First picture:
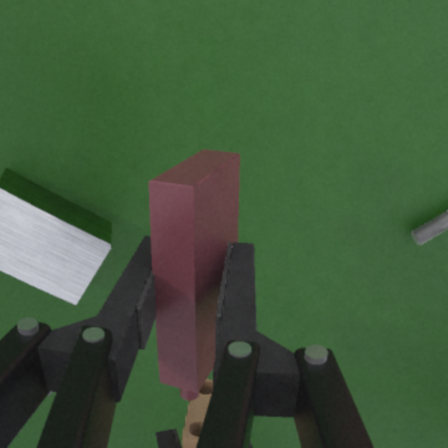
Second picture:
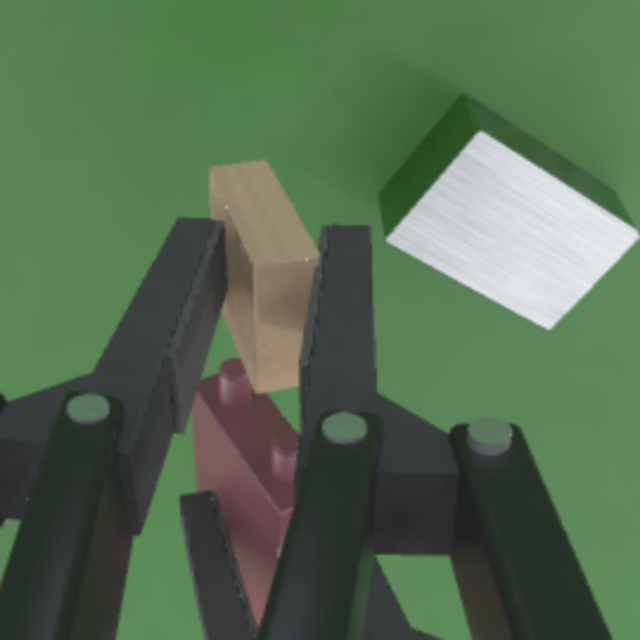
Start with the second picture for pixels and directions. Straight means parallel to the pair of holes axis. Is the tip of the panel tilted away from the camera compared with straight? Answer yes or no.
no
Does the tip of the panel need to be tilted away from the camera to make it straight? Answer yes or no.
yes
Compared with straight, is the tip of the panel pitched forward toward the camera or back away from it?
The tip is pitched forward toward the camera.
